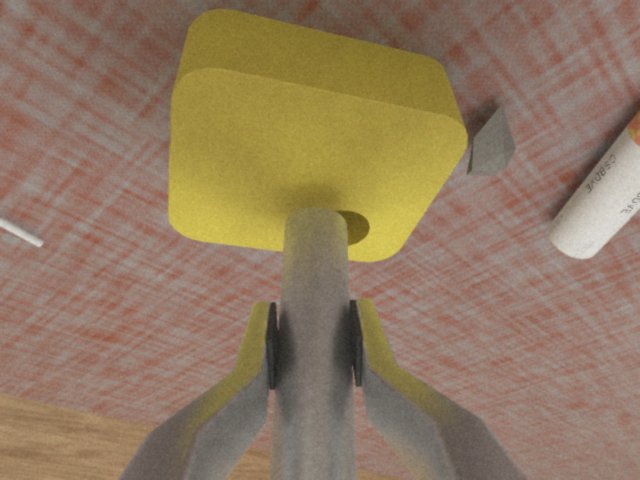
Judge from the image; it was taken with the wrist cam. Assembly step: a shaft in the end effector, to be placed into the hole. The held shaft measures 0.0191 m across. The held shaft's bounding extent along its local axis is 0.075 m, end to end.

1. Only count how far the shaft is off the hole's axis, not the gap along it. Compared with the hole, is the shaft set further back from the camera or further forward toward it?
Further forward
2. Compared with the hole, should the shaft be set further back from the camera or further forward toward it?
Further back
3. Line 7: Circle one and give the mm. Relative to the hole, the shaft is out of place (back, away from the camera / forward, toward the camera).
Forward, toward the camera, 14 mm
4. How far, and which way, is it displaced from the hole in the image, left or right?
8 mm left
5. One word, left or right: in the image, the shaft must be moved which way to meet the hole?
right
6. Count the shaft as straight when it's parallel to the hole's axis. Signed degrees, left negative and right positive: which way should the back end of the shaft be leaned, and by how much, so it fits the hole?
+2°
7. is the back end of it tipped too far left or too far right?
left
